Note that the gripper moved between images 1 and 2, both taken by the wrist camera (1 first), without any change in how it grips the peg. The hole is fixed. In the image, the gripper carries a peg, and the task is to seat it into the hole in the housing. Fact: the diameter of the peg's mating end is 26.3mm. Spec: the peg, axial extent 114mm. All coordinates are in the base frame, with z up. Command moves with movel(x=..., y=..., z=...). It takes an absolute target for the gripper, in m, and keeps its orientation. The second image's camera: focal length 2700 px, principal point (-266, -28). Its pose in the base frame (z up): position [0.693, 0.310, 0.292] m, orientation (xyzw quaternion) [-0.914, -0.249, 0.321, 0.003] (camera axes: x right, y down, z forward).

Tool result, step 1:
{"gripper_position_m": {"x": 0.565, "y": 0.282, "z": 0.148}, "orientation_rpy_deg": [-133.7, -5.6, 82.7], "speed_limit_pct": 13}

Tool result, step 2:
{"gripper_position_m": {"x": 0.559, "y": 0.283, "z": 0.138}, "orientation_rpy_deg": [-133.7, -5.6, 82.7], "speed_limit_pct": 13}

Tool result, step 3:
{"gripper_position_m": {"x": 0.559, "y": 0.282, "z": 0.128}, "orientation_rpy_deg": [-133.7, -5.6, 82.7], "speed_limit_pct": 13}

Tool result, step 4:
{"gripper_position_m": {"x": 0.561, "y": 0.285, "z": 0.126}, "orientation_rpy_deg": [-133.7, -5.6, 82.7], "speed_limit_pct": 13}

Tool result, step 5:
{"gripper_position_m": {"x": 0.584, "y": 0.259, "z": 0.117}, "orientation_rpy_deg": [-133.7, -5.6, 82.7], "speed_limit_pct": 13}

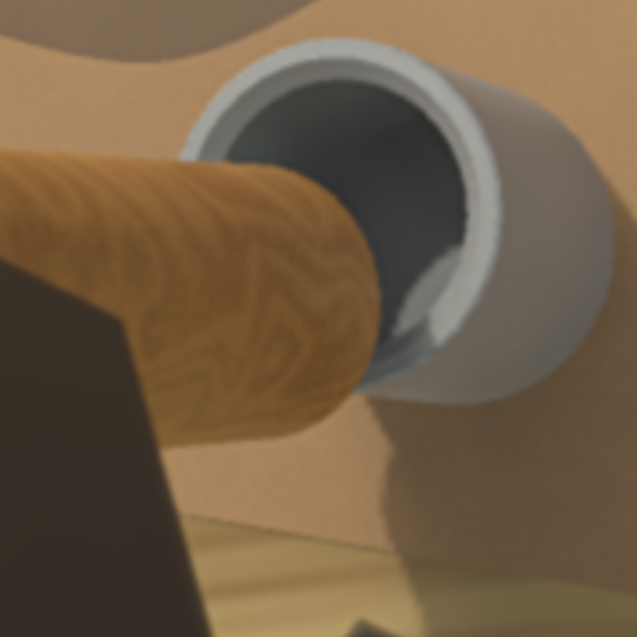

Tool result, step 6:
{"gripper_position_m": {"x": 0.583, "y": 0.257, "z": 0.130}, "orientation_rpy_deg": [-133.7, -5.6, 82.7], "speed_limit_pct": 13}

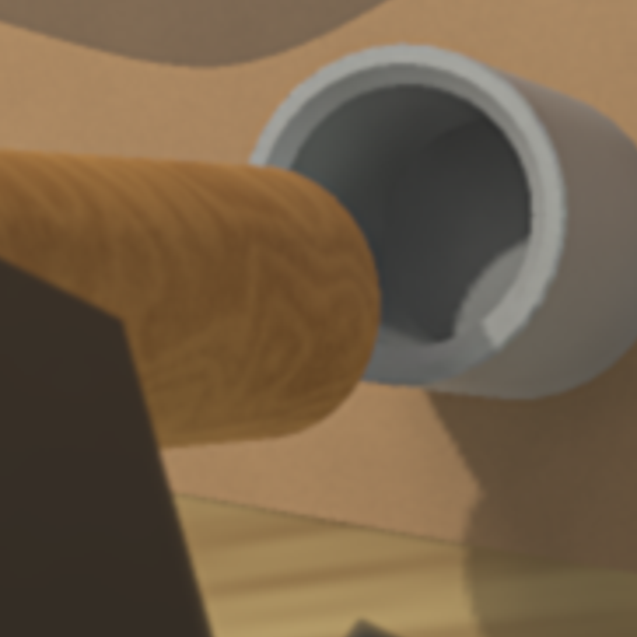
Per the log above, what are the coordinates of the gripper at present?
{"x": 0.583, "y": 0.257, "z": 0.130}
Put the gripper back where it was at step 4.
movel(x=0.561, y=0.285, z=0.126)
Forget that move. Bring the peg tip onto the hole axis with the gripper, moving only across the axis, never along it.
movel(x=0.584, y=0.269, z=0.130)
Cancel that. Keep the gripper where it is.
movel(x=0.583, y=0.257, z=0.130)
